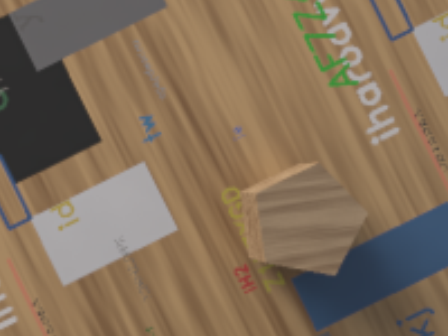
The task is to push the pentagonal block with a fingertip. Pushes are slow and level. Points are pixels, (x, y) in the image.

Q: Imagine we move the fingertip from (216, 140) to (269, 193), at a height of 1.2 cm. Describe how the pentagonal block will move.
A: It slides along with almost no turn.
